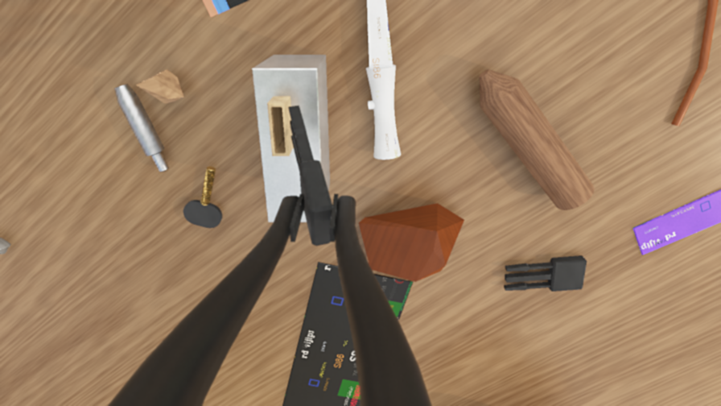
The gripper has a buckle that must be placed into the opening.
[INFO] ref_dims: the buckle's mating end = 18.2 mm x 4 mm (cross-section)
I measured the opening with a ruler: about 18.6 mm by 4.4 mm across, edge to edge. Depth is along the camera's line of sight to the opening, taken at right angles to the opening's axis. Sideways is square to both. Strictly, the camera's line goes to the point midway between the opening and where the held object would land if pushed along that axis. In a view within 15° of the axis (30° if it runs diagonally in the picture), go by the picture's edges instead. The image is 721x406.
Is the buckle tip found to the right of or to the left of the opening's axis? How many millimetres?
Right, 3.8 mm
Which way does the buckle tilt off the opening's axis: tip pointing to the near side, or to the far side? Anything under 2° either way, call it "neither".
Near side
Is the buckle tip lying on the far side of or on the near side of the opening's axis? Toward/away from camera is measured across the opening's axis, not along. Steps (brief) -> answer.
Tip at (294,122), opening at (278,130)
Gap along the axis ≈ 5.7 mm
Pushed straight in, it lands at (297,118)
Its miss has a component of 19.8 px to the near side
Scale that way ≈ 2.47 px/mm
Offset = 19.8 / 2.47 = 8.0 mm
Final answer: Near side
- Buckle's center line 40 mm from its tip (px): (317,209)
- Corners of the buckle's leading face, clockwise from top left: (288,106), (299,105), (301,137), (290,138)
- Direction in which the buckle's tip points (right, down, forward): [-0.26, -0.80, 0.53]
